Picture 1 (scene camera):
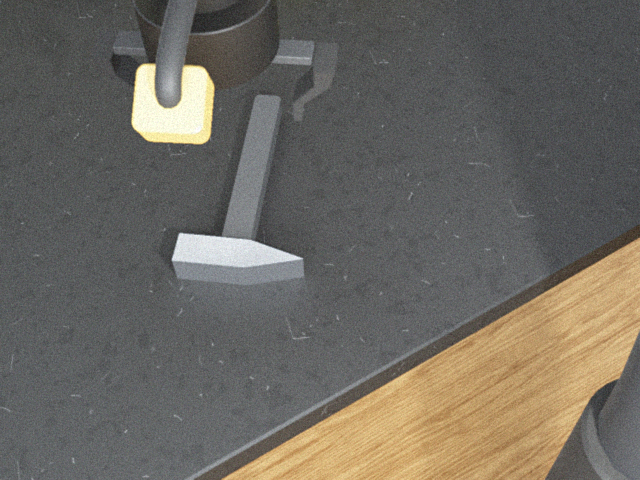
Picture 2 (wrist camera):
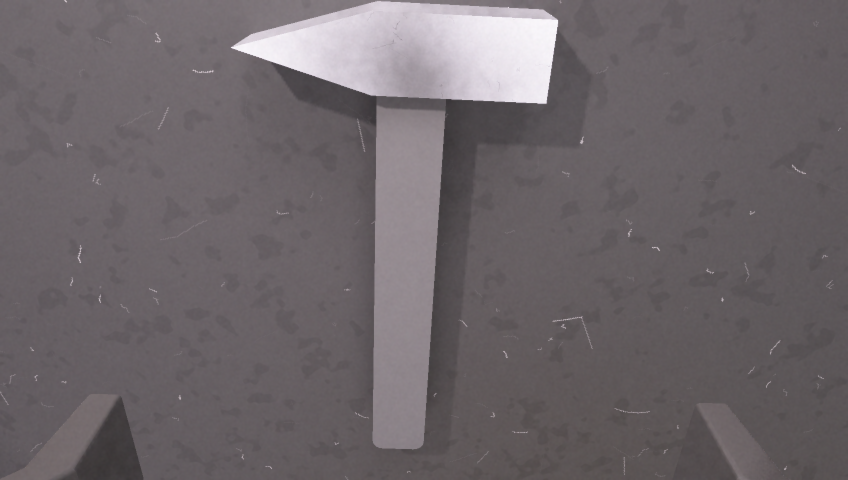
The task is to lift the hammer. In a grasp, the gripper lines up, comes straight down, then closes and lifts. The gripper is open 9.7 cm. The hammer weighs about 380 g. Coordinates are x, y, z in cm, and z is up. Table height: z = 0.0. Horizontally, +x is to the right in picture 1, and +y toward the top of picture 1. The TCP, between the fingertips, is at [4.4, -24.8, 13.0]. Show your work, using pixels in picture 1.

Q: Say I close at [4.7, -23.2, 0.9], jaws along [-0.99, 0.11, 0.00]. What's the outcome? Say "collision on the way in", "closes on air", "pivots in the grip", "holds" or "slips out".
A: Open fingertips: [186, 193] and [307, 201]
Their height above the table: 0.9 cm
Way in: clear.
The fingers overlap it by 0.9 cm from their tips.
Width at the pads: 2.1 cm
Once gripped, the pads press on it head-on.
Weight: about 380 g
Center of mass: [230, 251], 5.4 cm horizontally from the middle of where it's gripped
The pads can hold that.
Answer: holds
